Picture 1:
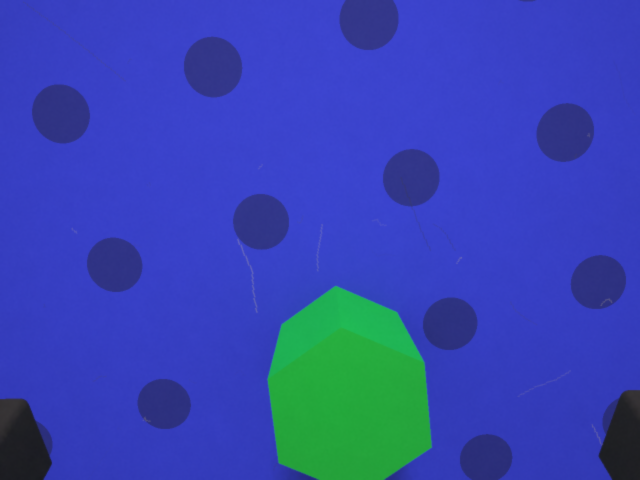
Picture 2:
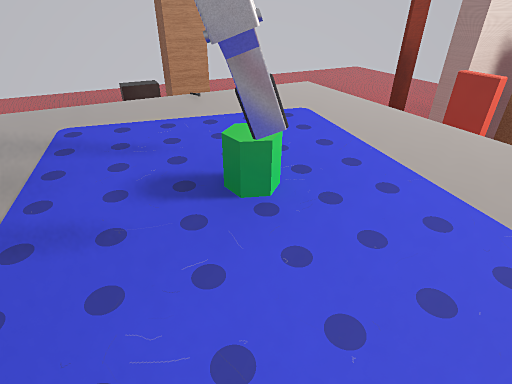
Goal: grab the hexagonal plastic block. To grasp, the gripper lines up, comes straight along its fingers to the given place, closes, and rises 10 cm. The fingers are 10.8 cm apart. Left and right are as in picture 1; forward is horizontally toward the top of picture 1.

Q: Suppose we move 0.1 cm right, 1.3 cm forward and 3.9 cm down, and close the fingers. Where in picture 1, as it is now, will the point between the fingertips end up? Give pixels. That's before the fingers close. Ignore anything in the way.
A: (327, 306)

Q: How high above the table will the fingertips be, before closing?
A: 2.1 cm

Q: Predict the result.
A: It's held firmly, and lifts cleanly.
